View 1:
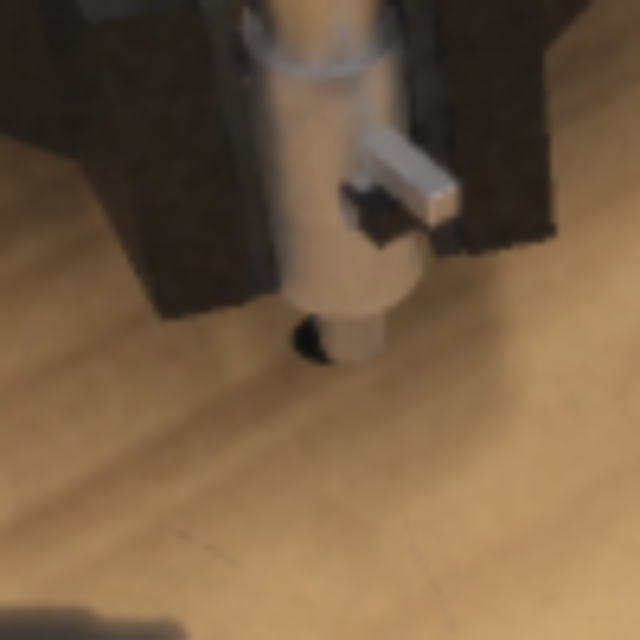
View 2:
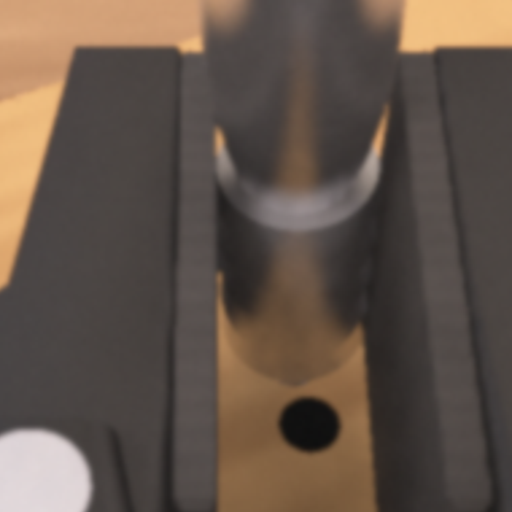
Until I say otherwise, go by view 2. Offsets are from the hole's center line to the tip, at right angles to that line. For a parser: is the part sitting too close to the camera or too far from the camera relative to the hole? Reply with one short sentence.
It is too far from the camera.

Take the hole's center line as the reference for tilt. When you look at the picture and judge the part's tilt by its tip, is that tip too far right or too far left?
The tip is too far right.

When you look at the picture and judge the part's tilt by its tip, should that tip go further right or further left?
The tip should go further left.

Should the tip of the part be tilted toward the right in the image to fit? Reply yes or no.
no

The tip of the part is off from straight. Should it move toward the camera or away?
toward

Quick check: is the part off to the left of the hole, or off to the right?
It's off to the left.

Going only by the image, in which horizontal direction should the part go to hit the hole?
Rightward
